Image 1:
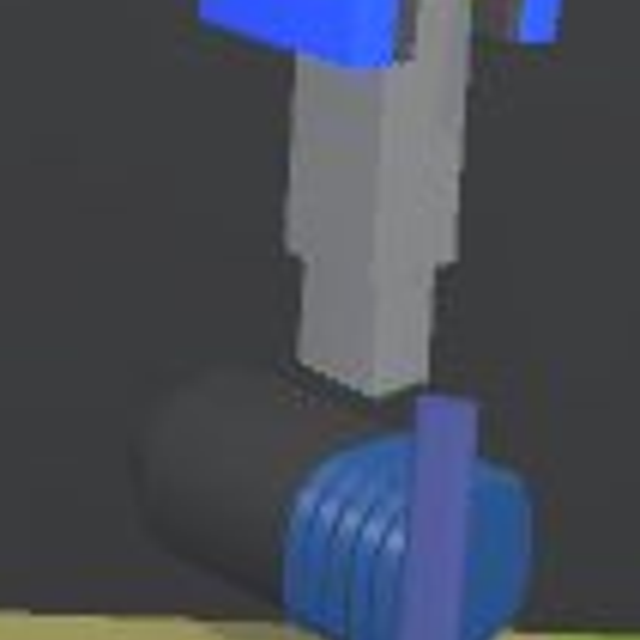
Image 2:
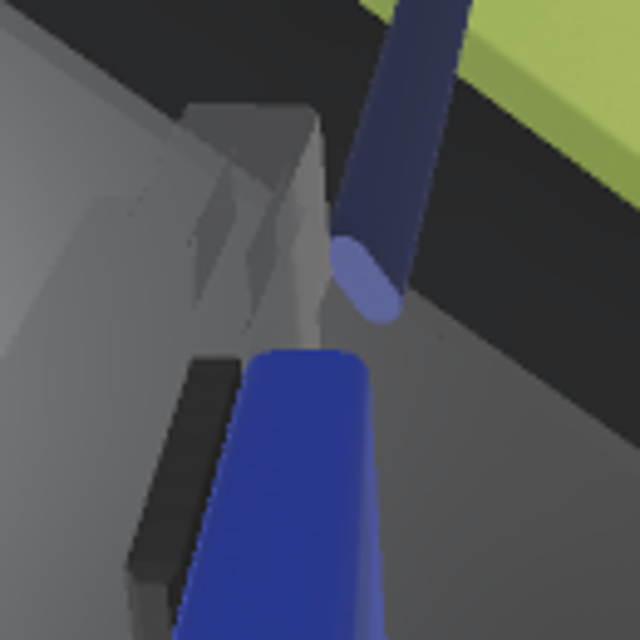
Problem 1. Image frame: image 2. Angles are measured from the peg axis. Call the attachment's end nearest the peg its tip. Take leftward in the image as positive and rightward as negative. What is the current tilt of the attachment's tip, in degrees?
-2.3°
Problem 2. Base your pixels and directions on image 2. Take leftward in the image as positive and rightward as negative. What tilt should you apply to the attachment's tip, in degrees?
2.3°
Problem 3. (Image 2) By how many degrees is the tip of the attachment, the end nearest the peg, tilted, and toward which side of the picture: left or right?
2.3° to the right
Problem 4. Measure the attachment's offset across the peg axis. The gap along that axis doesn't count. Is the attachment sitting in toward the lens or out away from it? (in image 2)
in
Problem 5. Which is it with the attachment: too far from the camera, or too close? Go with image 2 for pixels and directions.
Too close to the camera, 4.6 mm.
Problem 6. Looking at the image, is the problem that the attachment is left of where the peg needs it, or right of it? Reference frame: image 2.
It's left of it.
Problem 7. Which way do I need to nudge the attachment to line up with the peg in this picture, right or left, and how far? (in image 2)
Right, 6.5 mm
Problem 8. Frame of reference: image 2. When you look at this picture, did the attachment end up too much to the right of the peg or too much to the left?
left
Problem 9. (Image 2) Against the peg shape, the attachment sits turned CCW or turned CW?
CW
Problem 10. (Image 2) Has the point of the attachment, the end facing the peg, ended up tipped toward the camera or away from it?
Toward the camera
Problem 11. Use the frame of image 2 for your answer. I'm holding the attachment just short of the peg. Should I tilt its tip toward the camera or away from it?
Away from the camera.
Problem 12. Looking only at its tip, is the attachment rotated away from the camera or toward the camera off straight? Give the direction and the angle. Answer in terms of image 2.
Toward the camera, 2.4°
